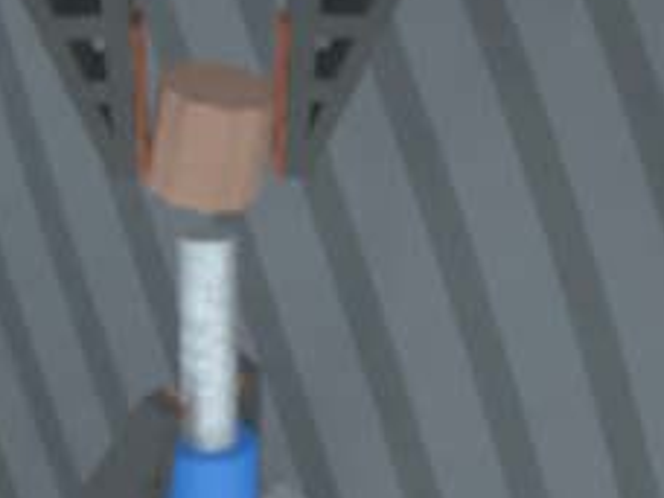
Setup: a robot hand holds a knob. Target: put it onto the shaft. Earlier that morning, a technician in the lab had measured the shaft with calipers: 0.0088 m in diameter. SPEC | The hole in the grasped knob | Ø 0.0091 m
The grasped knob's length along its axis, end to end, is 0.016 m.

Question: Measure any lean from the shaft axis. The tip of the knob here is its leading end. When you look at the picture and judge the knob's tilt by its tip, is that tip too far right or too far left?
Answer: The tip is too far left.

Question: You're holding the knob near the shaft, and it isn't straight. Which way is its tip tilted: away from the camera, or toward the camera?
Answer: away

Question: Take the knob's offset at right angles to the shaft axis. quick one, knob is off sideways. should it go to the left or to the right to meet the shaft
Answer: to the right

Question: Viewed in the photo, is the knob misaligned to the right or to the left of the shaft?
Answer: Left

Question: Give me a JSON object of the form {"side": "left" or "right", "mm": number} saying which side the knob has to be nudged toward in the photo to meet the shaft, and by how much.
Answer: {"side": "right", "mm": 0.8}
